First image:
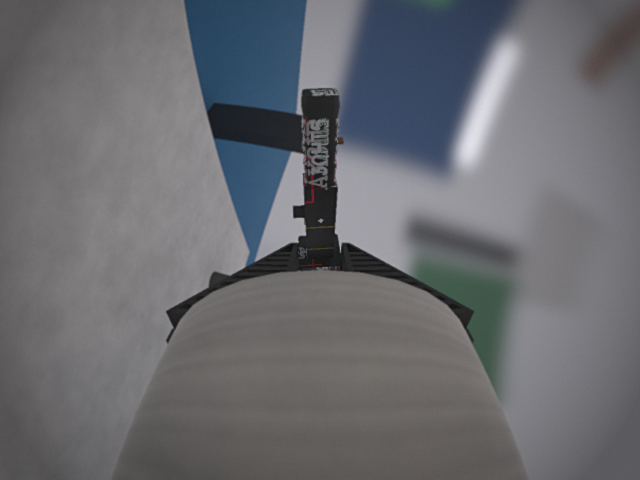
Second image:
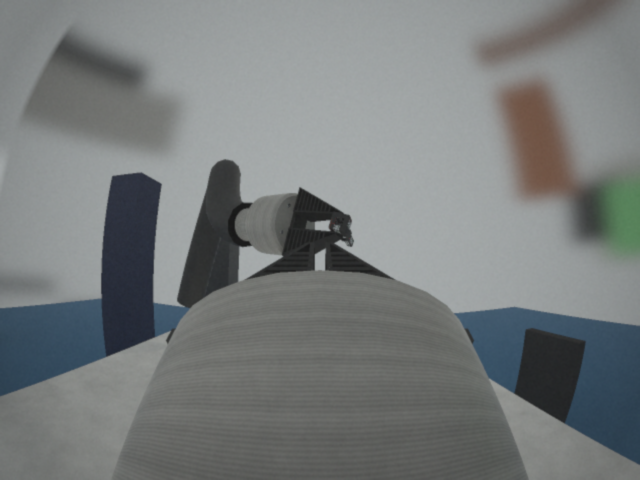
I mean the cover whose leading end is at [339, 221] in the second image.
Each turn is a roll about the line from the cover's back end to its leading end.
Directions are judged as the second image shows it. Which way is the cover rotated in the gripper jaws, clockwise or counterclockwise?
clockwise

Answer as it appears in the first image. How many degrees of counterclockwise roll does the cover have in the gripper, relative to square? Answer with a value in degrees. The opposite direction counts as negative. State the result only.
5

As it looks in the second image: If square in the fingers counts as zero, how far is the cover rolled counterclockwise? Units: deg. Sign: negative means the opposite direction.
-5

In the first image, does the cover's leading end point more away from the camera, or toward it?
away
